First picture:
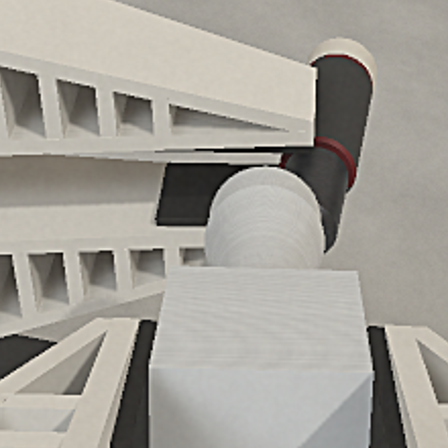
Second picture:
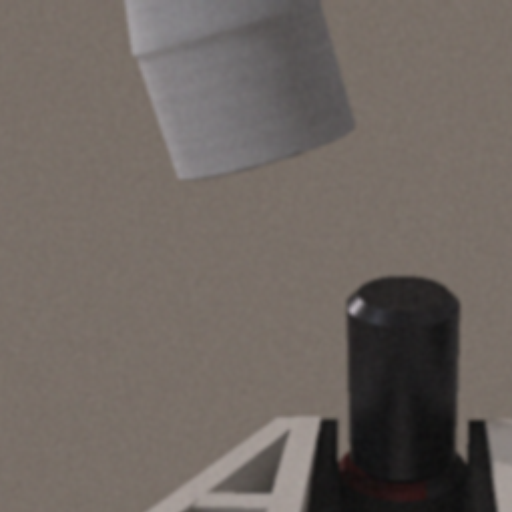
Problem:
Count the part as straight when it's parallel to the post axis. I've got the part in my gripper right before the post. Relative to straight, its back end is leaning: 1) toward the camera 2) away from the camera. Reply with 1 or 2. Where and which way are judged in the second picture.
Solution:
2
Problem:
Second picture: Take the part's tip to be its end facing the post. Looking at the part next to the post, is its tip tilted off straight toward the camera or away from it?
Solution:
Its tip is tilted off toward the camera.
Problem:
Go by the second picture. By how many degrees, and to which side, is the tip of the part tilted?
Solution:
15.6° to the right
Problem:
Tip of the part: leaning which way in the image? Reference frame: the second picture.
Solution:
Right
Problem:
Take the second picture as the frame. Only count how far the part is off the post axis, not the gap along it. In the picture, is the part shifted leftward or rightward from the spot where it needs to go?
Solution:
It's shifted leftward.
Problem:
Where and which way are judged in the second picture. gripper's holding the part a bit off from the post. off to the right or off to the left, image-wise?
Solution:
to the left
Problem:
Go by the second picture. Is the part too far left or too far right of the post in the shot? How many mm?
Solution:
Left, 11.3 mm
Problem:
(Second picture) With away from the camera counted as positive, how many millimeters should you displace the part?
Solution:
2.7 mm
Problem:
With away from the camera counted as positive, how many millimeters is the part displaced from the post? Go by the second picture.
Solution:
-2.7 mm
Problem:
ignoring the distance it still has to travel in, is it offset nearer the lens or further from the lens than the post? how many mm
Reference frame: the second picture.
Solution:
nearer the lens, 2.7 mm
